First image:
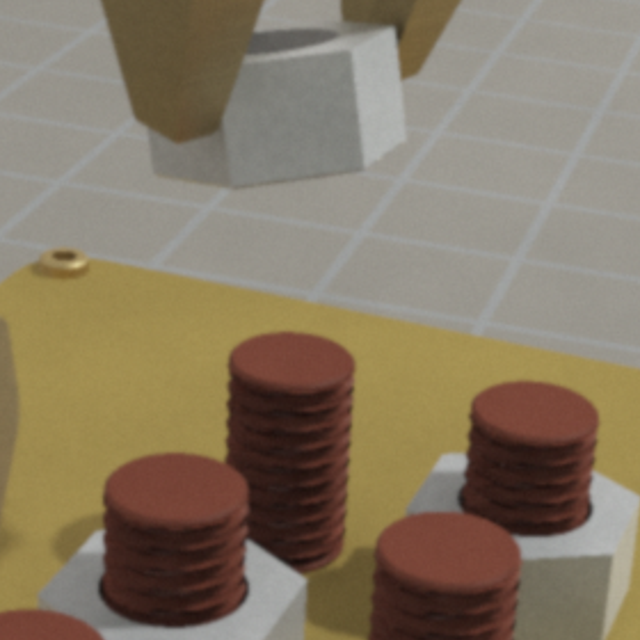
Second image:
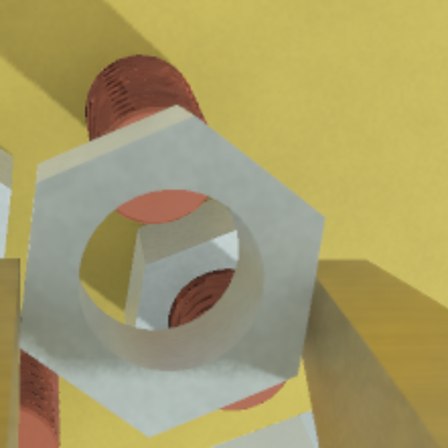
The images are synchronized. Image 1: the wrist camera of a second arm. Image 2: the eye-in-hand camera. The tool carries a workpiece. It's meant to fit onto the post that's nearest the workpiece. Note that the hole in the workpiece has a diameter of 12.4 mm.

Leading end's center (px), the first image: [281, 159]
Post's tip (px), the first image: [292, 357]
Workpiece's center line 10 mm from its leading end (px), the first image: [267, 44]
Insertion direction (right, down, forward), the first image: [-0.09, 0.89, 0.45]
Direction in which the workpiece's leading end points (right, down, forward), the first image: [0.09, 0.94, 0.33]
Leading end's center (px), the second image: [157, 250]
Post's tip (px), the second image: [157, 168]
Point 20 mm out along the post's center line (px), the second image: [182, 260]
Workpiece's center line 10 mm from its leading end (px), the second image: [171, 281]
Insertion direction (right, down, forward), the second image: [0.00, -0.46, 0.89]
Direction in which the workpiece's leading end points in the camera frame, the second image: [0.01, -0.25, 0.97]
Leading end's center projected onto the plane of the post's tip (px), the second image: [136, 161]
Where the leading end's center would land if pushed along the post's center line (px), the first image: [272, 361]
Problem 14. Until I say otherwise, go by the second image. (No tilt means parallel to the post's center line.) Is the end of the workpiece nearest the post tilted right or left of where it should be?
left
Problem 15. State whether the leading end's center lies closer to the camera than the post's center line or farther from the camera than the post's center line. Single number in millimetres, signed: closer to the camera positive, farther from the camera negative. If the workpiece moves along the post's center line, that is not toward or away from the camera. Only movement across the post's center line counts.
1
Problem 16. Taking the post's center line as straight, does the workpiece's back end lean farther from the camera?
No
